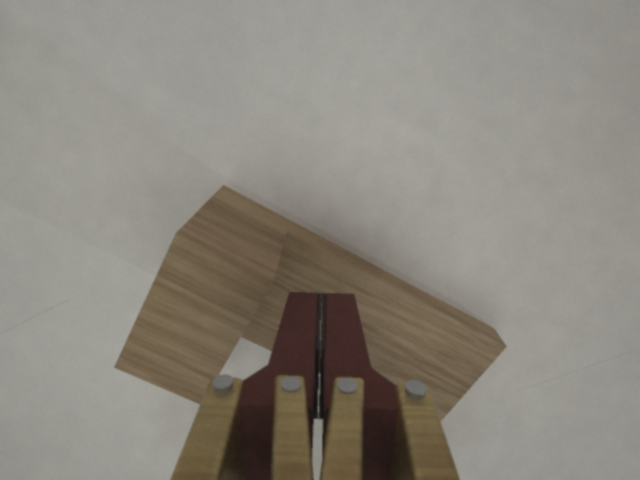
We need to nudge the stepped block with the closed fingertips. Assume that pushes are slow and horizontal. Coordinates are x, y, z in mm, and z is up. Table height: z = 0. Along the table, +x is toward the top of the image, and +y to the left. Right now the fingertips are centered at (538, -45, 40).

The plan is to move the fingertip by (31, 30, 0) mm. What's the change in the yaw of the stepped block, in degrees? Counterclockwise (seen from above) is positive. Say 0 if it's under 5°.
17

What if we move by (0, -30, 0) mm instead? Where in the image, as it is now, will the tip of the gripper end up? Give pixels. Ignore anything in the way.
(407, 324)

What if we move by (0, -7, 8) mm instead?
(342, 336)
